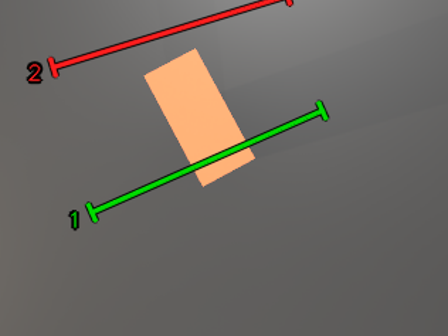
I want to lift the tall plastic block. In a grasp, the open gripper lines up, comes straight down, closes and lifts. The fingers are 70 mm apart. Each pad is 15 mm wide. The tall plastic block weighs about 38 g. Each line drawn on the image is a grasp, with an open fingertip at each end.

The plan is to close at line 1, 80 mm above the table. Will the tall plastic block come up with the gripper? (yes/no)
yes
